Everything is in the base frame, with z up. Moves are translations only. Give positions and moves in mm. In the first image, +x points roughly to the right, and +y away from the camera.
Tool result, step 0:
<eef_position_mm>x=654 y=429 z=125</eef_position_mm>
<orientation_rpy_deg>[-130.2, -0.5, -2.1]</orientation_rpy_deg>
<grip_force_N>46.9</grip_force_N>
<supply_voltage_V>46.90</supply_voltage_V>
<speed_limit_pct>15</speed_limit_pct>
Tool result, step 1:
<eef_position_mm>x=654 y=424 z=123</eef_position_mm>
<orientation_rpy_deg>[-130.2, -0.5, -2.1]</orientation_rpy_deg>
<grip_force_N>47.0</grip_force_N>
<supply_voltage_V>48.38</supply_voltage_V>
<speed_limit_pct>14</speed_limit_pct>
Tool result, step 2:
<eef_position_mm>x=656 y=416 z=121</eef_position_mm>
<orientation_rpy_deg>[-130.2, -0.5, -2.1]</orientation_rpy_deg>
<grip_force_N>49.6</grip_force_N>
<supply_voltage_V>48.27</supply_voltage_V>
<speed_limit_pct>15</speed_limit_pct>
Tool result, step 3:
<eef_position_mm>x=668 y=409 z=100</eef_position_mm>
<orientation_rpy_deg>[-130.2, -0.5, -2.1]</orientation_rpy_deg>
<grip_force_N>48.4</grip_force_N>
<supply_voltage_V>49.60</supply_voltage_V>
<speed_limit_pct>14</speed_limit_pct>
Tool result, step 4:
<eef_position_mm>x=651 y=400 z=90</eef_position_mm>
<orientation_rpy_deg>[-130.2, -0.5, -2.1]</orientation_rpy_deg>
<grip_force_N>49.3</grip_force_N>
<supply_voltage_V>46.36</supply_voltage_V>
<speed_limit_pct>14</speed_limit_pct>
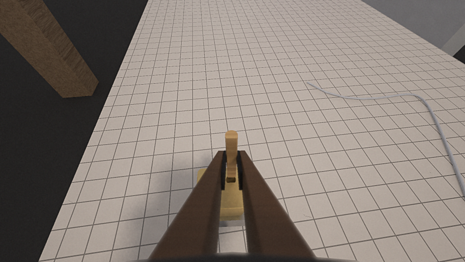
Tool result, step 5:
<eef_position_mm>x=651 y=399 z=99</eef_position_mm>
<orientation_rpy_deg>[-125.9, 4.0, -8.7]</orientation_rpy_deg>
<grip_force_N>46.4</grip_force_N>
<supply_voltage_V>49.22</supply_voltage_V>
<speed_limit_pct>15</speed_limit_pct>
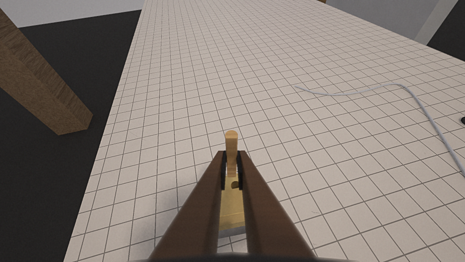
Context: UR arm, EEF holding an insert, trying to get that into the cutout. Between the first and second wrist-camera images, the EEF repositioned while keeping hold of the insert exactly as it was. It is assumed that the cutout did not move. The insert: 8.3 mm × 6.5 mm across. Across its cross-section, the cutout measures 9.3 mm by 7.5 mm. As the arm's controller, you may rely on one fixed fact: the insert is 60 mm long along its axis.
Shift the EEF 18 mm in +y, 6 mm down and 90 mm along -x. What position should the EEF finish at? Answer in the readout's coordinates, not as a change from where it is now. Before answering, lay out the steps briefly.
Now at x=651 y=399 z=99
Move by x=-90 y=18 z=-6
x: 651 - 90 = 561
y: 399 + 18 = 417
z: 99 - 6 = 93
Answer: x=561 y=417 z=93
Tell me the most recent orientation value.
[-125.9, 4.0, -8.7]
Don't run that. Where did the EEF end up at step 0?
x=654 y=429 z=125
